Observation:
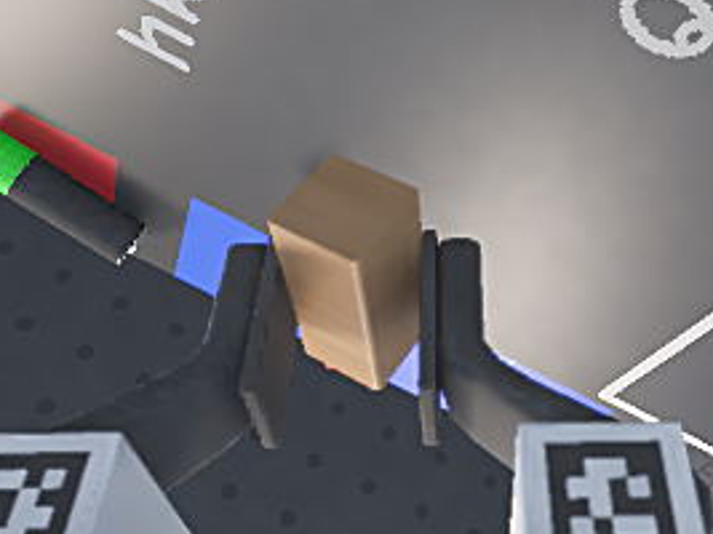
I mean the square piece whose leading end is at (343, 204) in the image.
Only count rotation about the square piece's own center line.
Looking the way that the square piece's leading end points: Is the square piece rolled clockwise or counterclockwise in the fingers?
Counterclockwise
